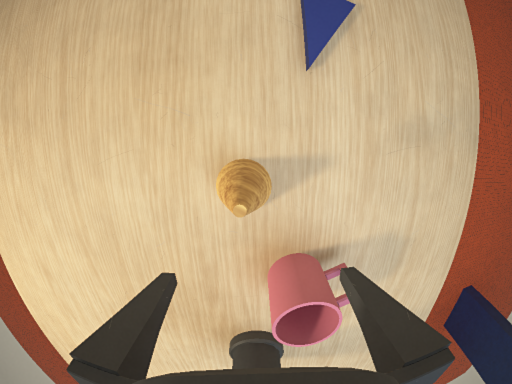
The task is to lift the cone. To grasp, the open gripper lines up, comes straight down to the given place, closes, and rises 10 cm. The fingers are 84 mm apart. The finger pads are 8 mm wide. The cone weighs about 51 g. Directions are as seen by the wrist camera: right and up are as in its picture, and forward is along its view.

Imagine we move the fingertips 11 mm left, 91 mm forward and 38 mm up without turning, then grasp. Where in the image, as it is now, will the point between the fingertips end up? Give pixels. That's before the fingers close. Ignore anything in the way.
(245, 197)

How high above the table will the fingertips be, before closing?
50 mm

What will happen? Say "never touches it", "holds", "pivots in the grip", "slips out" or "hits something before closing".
holds
